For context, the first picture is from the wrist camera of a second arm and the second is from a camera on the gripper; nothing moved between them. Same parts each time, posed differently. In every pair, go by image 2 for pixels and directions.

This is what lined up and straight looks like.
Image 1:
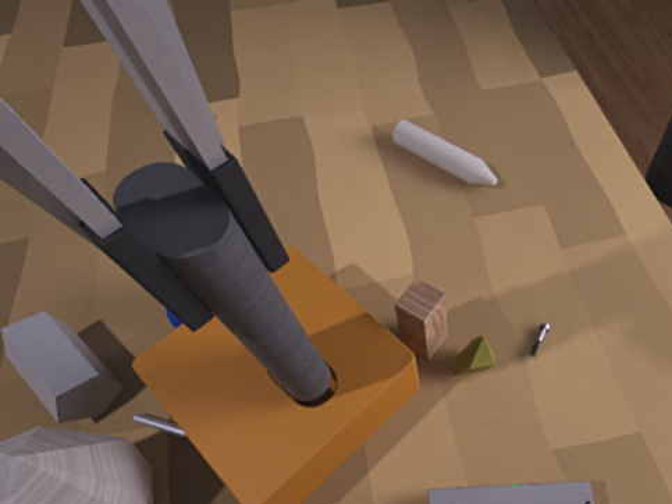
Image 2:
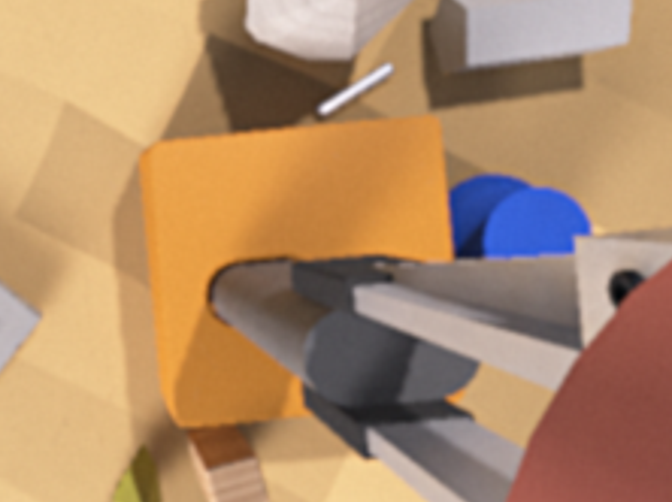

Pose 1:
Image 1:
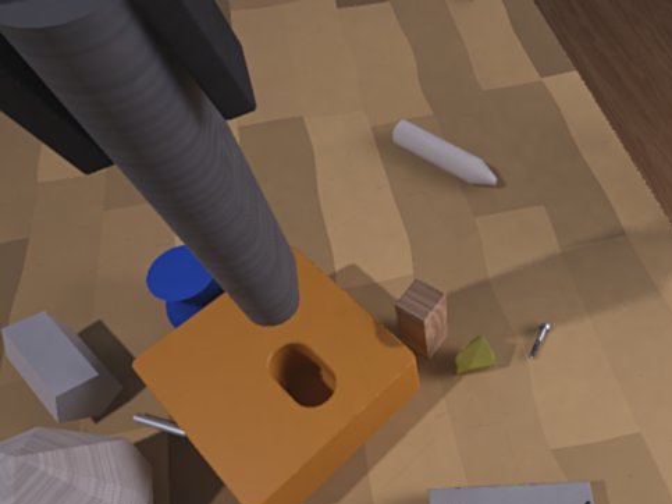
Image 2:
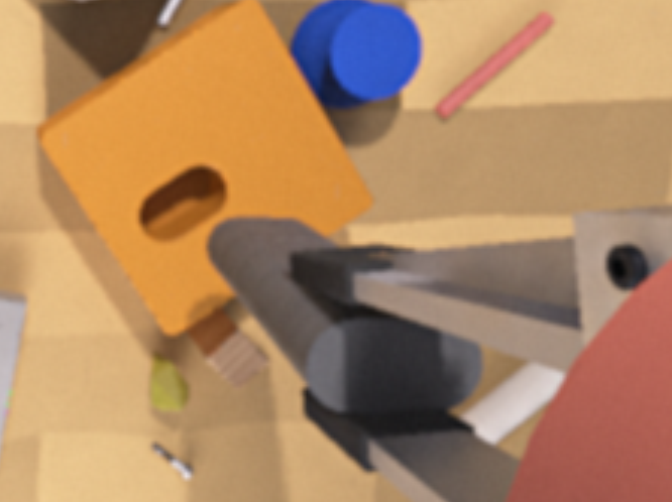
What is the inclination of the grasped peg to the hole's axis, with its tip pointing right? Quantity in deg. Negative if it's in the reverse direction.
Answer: 3.1
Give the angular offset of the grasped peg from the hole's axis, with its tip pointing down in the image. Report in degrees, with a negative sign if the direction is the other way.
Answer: -1.0
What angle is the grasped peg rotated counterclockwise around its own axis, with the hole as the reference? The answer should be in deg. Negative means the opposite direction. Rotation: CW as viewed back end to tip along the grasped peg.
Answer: -34.2
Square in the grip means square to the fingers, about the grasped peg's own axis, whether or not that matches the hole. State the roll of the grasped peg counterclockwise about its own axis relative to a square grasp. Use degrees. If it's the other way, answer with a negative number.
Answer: -6.6
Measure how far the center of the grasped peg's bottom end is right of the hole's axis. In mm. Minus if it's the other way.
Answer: 13
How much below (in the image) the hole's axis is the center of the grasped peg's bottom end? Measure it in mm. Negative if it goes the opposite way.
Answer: 5
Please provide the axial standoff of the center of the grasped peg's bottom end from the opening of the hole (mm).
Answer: 51

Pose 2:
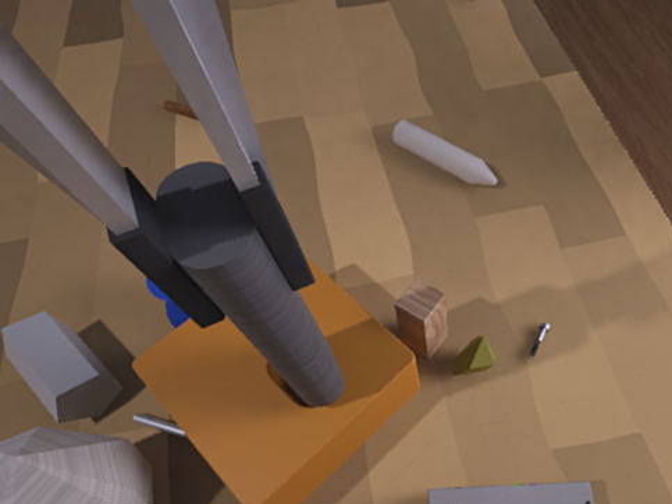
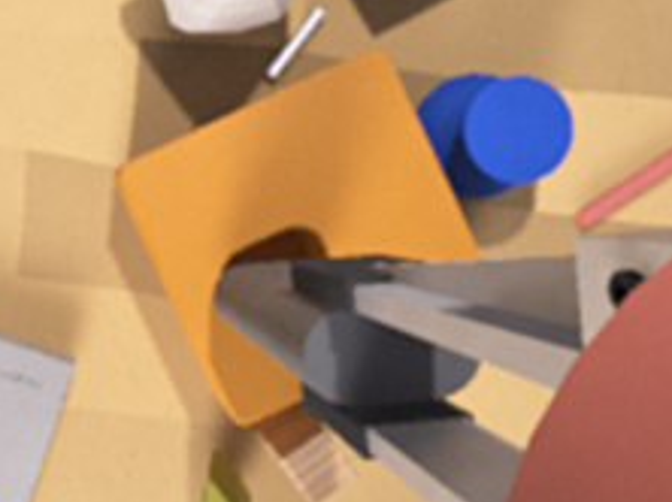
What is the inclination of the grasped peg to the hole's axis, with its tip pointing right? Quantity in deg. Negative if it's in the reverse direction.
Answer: 0.0
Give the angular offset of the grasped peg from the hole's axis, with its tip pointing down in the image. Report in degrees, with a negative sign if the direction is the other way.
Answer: 0.1
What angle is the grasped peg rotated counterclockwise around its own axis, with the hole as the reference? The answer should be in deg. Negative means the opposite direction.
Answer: -19.5
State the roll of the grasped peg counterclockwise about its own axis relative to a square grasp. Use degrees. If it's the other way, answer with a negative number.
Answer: 0.0
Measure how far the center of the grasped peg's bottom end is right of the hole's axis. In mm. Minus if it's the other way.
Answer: -4
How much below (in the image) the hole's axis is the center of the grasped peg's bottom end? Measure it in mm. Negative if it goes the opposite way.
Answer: 7
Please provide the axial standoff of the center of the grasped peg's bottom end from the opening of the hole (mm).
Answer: 5

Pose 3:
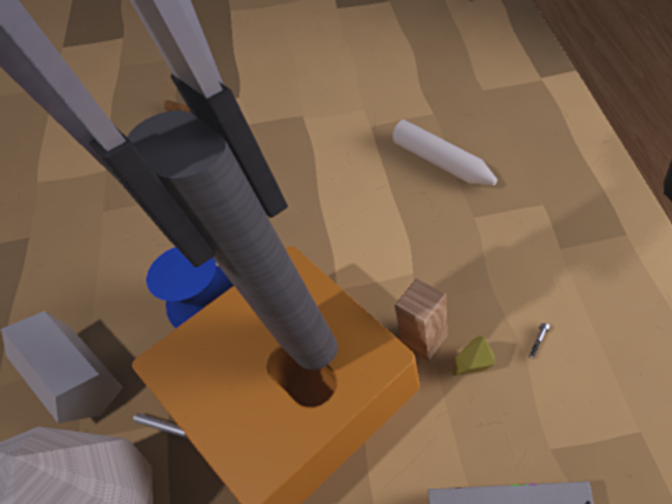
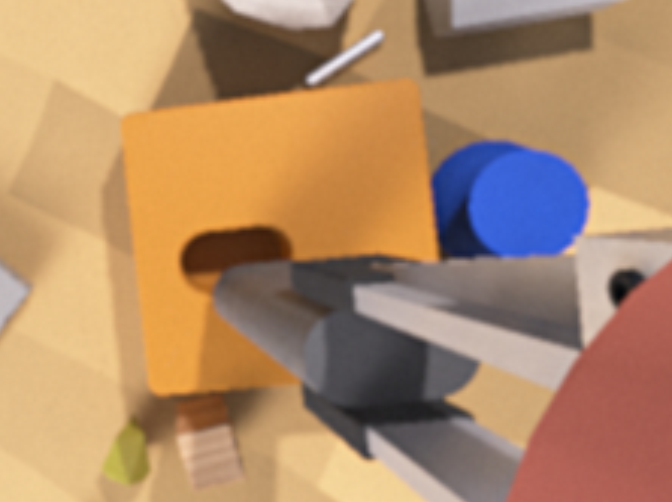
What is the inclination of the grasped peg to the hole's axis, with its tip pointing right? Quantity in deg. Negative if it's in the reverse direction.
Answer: -7.2
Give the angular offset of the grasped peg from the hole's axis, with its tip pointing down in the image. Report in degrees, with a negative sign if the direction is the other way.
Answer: -0.2
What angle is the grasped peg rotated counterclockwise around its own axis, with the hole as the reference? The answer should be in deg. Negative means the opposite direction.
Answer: -0.2
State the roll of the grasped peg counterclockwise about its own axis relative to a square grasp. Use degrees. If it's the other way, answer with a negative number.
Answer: 0.6
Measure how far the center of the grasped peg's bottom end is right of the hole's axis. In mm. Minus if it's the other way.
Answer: 9
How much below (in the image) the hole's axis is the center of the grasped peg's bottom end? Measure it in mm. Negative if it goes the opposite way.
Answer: 10
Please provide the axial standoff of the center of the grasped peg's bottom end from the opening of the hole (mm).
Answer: 5

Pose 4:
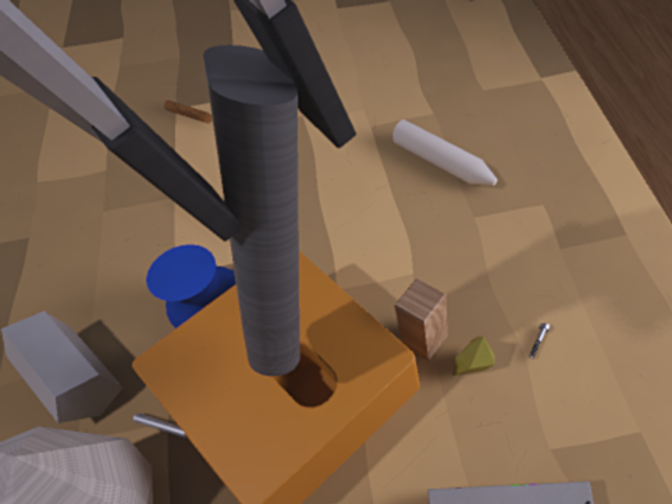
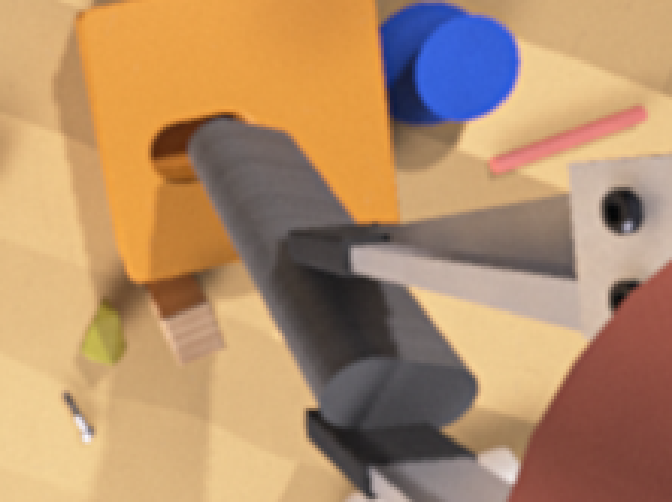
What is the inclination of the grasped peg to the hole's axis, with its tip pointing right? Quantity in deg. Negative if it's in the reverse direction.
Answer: -5.0
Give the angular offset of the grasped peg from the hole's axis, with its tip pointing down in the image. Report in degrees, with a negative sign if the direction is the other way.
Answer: -20.2
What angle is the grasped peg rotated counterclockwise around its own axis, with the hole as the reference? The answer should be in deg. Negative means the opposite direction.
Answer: -25.2
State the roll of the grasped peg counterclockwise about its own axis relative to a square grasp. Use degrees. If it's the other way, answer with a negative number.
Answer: -17.4
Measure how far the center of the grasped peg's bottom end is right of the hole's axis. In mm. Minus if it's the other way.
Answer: 6
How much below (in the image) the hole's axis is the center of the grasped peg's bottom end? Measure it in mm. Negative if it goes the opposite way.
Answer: -2
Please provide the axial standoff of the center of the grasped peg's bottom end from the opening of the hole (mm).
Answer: 25
